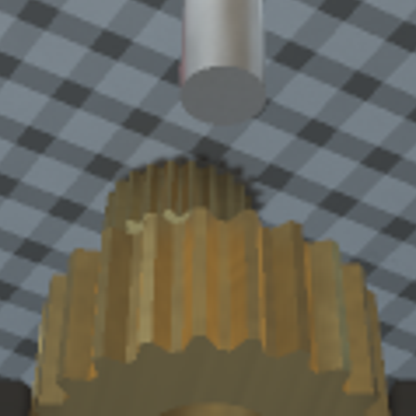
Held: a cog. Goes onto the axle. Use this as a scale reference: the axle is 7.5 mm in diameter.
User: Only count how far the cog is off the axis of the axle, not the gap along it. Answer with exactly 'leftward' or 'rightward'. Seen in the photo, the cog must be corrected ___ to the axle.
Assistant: rightward
